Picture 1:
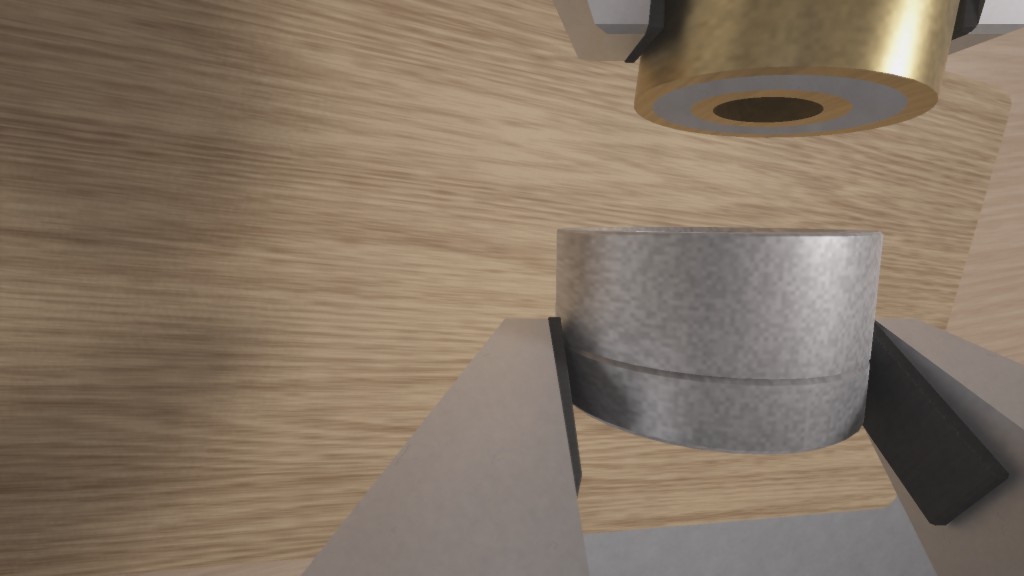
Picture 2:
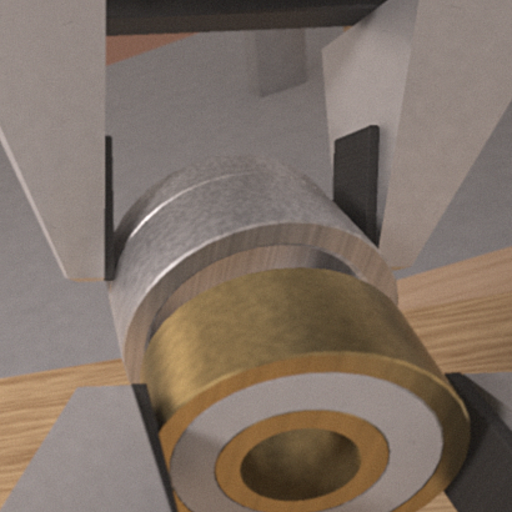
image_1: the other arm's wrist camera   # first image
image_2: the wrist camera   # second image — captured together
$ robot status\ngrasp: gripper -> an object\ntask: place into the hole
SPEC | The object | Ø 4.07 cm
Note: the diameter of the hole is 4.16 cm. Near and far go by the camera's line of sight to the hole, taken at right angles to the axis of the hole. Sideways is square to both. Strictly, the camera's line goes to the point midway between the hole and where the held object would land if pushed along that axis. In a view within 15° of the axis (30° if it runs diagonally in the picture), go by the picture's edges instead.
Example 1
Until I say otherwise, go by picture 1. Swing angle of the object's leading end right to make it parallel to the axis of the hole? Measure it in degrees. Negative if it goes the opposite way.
5

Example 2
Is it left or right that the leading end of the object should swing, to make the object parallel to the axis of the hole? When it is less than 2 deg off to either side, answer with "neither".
right

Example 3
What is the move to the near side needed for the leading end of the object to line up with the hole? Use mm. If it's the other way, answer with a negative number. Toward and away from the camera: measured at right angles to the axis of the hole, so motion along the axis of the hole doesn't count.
-5

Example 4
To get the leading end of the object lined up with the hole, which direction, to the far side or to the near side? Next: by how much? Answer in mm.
far side, 5 mm

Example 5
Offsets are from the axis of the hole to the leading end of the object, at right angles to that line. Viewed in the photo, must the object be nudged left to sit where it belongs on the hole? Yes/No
Yes

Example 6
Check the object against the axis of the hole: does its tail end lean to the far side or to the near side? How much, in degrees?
far side, 3 deg

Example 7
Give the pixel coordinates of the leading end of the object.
[765, 110]

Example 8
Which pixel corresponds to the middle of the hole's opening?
[700, 229]

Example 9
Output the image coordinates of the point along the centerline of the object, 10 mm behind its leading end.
[776, 44]

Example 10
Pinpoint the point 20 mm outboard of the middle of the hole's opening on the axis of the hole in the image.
[706, 115]

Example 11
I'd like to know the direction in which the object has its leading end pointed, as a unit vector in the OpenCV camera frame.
[-0.11, 0.99, 0.12]

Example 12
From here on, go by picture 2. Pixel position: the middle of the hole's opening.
[256, 341]

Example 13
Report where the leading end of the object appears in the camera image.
[269, 375]

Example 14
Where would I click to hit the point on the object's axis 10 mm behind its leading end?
[284, 422]

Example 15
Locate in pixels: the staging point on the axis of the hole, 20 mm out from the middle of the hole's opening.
[294, 417]

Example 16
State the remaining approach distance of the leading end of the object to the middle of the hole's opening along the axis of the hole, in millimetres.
19 mm

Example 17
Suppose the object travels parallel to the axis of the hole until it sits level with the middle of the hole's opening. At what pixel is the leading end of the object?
[234, 307]

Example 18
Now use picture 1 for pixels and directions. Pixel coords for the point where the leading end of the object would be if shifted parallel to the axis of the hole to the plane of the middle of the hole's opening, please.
[757, 230]

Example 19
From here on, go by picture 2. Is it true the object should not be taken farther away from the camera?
No

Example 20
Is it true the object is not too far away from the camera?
Yes
